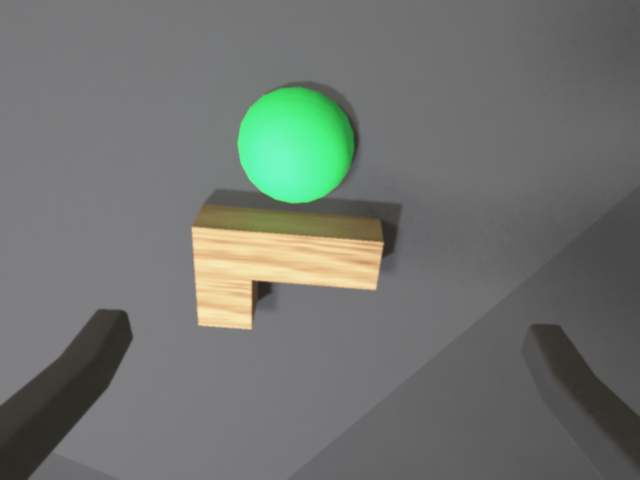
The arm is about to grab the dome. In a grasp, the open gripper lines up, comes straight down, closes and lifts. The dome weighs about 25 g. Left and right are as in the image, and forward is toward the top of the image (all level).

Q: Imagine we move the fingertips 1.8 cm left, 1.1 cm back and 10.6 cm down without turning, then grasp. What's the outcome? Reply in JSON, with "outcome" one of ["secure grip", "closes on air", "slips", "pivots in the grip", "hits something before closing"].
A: {"outcome": "closes on air"}

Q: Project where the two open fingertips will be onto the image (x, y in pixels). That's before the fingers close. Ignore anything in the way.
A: (179, 178) and (399, 185)

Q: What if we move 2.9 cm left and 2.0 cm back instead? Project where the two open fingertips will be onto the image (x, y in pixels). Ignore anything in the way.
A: (35, 381) and (394, 394)

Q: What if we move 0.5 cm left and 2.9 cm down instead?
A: (146, 258) and (474, 268)

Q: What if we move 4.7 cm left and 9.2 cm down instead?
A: (94, 166) and (331, 173)
